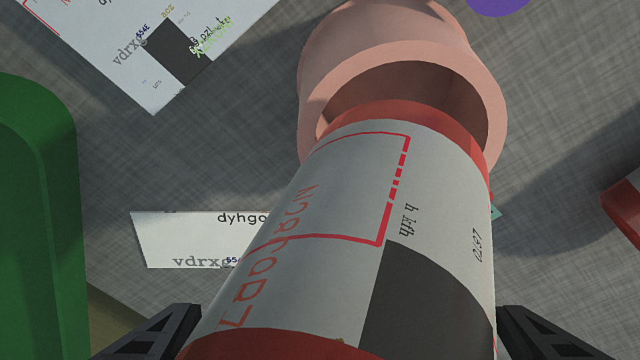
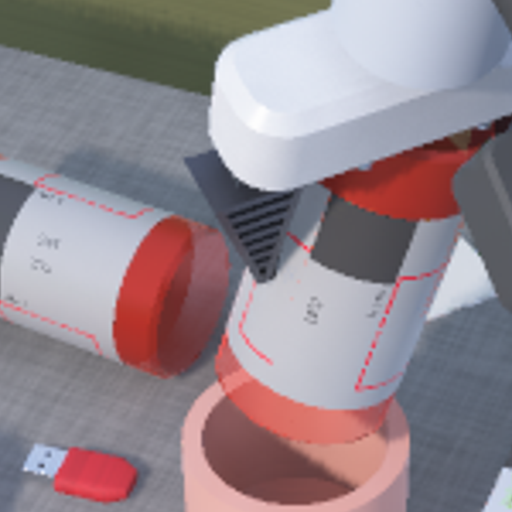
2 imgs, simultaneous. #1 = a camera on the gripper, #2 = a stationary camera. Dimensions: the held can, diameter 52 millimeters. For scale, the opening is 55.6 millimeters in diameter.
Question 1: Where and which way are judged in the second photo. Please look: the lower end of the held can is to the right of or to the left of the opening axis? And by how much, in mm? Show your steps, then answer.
Leading end at (300, 388), opening at (295, 436)
Gap along the axis ≈ 15.6 mm
Pushed straight in, it lands at (300, 426)
Its miss has a component of 5.1 px to the right
Scale that way ≈ 3.39 px/mm
Offset = 5.1 / 3.39 = 1.5 mm
Answer: right, 1.5 mm
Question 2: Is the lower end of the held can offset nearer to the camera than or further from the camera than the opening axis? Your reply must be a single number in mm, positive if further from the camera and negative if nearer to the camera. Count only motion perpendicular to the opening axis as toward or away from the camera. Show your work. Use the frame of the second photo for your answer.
The second photo: leading end at (300, 388), opening at (295, 436)
The first photo: leading end at (395, 178), opening at (400, 143)
Let g be the gap along the axis, d the offset away from the second photo's camera, and s the offset to the right in the second photo
s ≈ 1.5 mm
In the second photo it looks 14.0 mm out along the axis: 0.71 g + 0.71 d = 14.0
In the first photo it looks -4.1 mm across the axis (right is positive): -0.74 d - 0.68 s = -4.1
Solving: g = 15.6 mm, d = 4.2 mm
Answer: 4.2
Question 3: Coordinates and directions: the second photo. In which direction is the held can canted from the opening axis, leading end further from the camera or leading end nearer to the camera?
nearer
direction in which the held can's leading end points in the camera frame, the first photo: [0.29, -0.51, 0.81]
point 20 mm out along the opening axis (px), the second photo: (295, 387)
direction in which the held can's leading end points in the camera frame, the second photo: [-0.25, 0.69, 0.68]
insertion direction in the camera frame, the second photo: [0.04, 0.66, 0.75]
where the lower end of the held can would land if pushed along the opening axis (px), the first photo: (389, 150)
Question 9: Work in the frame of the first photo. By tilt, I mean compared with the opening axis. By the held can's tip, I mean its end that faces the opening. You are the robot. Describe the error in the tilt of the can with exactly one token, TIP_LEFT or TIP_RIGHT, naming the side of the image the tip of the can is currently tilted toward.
TIP_RIGHT
